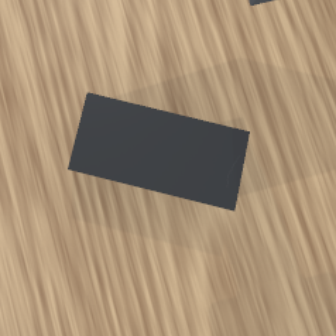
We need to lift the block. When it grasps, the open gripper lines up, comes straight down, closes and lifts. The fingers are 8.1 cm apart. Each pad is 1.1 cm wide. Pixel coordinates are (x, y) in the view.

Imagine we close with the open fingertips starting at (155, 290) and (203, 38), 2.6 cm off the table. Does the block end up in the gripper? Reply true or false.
true
